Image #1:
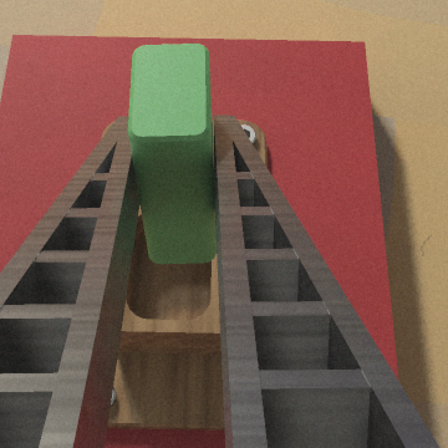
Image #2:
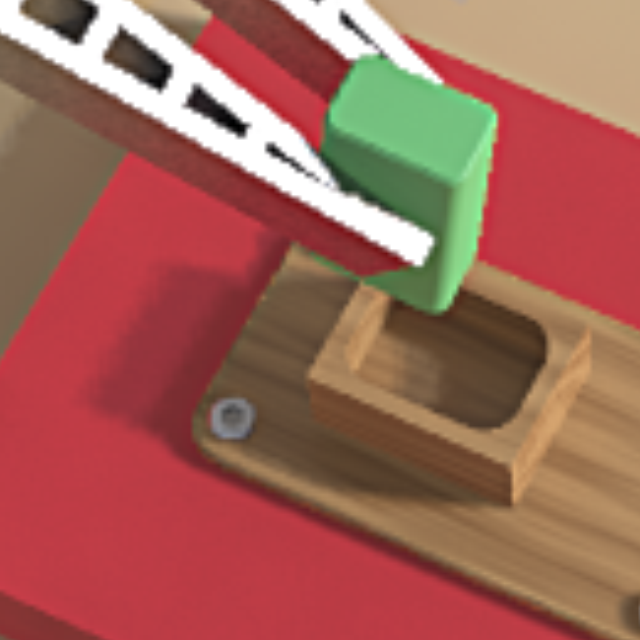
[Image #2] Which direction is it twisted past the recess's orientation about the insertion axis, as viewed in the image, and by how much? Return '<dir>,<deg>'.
counterclockwise,2
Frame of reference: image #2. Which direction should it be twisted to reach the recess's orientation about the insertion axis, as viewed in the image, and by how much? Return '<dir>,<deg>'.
clockwise,2
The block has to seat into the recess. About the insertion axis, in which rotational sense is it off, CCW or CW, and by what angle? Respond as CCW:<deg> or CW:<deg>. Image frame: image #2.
CCW:2
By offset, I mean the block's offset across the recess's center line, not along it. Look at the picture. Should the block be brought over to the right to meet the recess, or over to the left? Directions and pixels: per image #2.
right
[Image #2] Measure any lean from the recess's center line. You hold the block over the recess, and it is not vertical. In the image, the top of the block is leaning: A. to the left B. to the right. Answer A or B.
B
